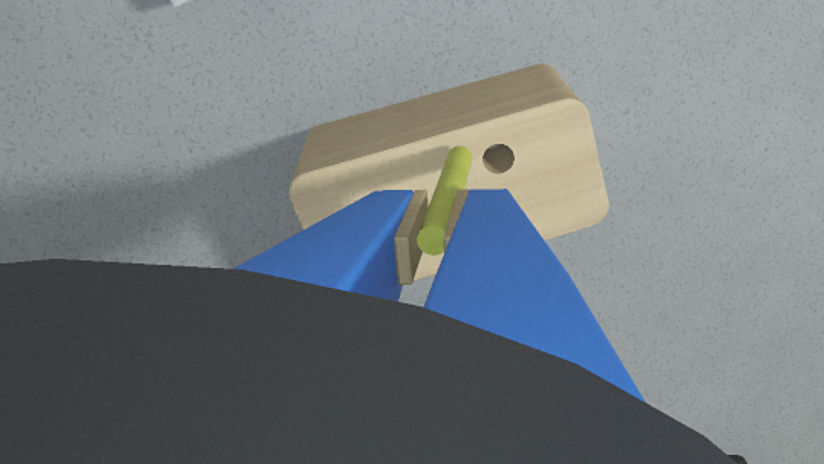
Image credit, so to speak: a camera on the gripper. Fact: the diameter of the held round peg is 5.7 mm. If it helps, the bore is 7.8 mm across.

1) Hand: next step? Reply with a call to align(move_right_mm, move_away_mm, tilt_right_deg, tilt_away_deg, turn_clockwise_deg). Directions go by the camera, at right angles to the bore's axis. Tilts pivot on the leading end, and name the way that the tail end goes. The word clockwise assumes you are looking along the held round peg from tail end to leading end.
align(8.5, 4.5, 10, 4, 0)
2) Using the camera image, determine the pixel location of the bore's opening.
(498, 158)
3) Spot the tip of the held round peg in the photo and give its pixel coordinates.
(460, 157)
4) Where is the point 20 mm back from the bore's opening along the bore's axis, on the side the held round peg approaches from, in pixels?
(510, 191)
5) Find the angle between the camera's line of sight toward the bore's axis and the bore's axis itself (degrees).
22
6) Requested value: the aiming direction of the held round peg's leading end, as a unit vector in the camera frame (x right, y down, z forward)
[-0.04, -0.37, 0.93]
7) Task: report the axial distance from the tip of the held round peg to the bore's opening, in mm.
3.8
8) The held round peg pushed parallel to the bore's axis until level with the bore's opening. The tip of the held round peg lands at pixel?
(458, 151)
